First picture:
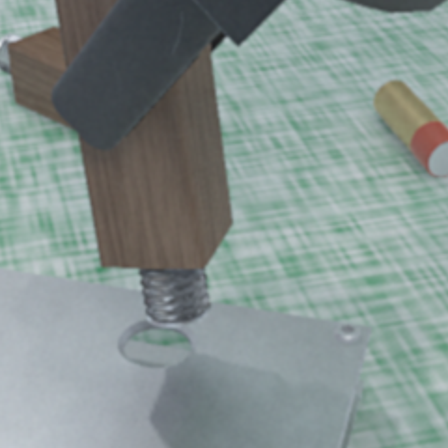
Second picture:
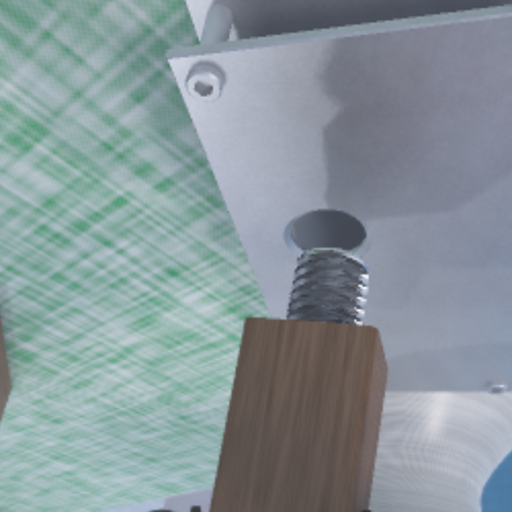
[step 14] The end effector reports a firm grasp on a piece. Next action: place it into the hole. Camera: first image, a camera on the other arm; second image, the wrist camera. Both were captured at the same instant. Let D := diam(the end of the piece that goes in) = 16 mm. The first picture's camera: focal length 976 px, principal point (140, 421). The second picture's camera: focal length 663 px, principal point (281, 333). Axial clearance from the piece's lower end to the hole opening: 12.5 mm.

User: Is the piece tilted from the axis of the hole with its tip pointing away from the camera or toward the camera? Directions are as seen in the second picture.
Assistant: toward

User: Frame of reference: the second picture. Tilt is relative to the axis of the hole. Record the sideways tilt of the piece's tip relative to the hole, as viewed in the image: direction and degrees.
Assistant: Right, 4.8°

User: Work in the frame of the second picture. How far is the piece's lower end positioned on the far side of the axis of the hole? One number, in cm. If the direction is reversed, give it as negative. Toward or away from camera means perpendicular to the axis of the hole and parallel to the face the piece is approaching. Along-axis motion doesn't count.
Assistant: -0.72

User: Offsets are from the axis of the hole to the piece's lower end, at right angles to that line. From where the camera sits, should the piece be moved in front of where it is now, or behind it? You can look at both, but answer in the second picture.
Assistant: behind
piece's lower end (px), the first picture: (178, 313)
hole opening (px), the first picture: (157, 342)
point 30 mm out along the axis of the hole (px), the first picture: (152, 241)
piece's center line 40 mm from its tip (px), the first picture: (154, 152)
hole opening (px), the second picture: (328, 238)
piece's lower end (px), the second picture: (333, 264)
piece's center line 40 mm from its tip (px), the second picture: (302, 453)
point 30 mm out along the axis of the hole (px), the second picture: (319, 353)
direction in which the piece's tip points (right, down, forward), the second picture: [0.17, -0.92, 0.35]
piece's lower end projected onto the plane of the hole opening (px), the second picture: (336, 218)
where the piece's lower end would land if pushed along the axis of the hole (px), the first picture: (179, 354)

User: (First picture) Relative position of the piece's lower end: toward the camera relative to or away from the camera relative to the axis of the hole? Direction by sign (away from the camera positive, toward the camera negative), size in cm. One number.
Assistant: -0.49

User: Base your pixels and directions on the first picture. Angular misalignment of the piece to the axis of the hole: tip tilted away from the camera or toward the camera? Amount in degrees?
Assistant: toward, 9.0°
